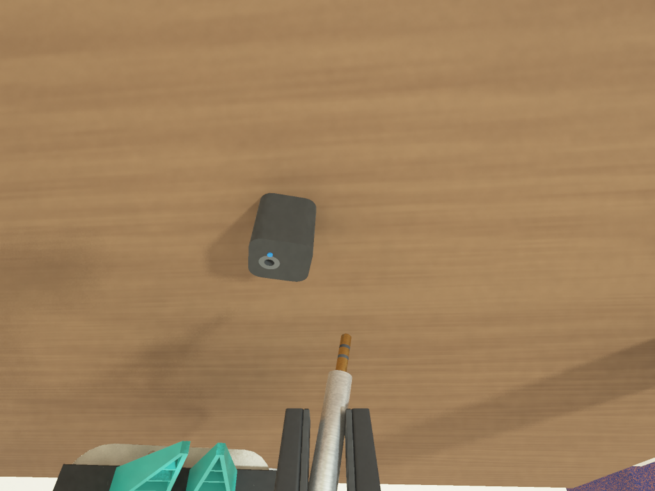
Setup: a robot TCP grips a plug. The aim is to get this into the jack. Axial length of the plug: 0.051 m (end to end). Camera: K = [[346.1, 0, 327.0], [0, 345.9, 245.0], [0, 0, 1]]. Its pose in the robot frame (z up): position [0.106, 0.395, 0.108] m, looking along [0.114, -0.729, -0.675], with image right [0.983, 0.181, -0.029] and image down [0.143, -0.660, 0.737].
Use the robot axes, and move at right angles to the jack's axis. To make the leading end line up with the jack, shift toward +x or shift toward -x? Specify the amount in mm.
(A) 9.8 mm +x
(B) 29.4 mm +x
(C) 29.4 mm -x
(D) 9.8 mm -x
C
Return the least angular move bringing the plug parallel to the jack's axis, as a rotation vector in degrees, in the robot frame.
[1, 9, 0]
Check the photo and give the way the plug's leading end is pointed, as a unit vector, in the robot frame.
[0.15, -0.01, -0.99]
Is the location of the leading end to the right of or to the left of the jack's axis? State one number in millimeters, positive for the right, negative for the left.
29.4
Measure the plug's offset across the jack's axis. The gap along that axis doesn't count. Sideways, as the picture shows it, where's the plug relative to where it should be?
Too far right
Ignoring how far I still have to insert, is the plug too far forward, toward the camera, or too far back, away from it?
It's too far back.
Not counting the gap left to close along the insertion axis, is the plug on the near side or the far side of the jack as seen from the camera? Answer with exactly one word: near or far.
far
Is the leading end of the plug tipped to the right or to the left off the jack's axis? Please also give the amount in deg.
9° right
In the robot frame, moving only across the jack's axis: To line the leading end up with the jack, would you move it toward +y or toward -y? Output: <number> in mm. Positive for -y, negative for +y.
0.9
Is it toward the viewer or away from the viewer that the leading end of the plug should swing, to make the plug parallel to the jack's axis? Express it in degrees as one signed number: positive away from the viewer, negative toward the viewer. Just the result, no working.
-1
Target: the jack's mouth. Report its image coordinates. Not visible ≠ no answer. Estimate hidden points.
[269, 262]
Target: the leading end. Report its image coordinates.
[346, 335]
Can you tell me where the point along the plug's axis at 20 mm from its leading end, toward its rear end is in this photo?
[337, 395]
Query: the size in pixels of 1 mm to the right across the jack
2.7
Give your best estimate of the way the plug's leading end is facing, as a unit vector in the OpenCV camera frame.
[0.18, -0.70, 0.69]
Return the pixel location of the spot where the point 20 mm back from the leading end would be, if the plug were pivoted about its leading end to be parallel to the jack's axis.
[347, 397]
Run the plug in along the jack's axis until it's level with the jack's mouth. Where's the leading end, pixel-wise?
[345, 271]
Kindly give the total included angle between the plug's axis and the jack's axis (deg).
9
